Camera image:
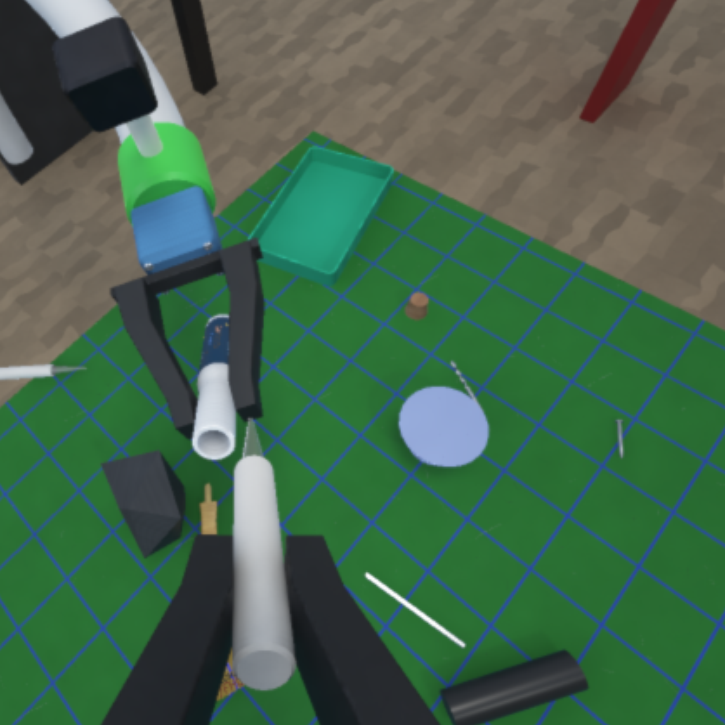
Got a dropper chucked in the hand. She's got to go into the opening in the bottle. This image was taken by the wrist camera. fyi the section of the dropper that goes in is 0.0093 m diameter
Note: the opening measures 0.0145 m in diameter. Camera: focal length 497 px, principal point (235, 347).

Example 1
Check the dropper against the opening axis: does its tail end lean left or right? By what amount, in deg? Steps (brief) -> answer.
Tip at (250, 419)
50 mm back along its center line: (254, 491)
If it were straight, that would be at (253, 509)
The difference has a component of 0.7 px right
At about 3.06 px/mm, that's 0.7 / 3.06 = 0.2 mm
Its tail end leans asin(0.2 / 50) = 0° that way
=> 0 degrees

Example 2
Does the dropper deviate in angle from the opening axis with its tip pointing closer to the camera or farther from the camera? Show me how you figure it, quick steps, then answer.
If it were straight, the dropper would be seen about 36° from end-on
It's seen about 28° from end-on
Its tail end leans 36 - 28 = 8° closer to the camera, so its tip points farther from the camera
=> Farther

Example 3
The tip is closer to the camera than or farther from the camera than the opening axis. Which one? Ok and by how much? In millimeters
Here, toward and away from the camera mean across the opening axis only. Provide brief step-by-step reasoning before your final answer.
Tip at (250, 419), opening at (213, 443)
Gap along the axis ≈ 0.4 mm
Pushed straight in, it lands at (250, 419)
Its miss has a component of 25.4 px closer to the camera
Scale that way ≈ 1.89 px/mm
Offset = 25.4 / 1.89 = 13.4 mm
=> 13.4 mm closer
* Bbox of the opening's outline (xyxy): [197, 429, 230, 456]
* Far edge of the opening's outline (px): (213, 456)
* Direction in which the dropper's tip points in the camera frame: [0.01, -0.33, 0.94]
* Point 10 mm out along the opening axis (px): (212, 458)
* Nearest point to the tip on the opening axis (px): (213, 443)
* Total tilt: 8 degrees
